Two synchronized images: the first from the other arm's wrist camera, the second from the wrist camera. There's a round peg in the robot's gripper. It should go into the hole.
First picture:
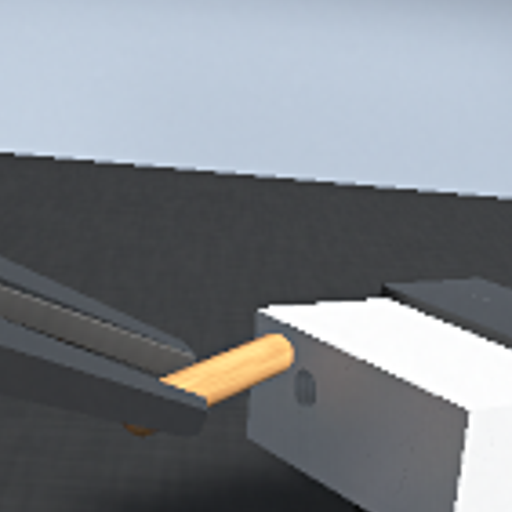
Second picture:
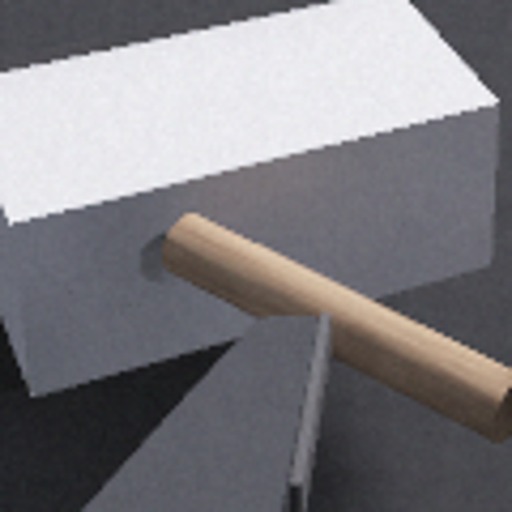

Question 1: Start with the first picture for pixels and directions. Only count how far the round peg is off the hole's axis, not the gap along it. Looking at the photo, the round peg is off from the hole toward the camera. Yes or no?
Yes
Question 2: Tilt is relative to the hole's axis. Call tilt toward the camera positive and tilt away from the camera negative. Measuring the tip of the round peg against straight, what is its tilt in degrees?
-28°
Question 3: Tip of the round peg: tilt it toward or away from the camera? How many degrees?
Toward, 28°
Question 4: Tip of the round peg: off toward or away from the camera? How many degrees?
Away, 28°
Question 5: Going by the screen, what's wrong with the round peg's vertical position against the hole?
It's high
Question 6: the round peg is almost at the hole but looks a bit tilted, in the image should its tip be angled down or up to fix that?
its tip should be angled down.
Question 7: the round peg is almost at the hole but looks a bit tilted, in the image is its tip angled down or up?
its tip is angled up.
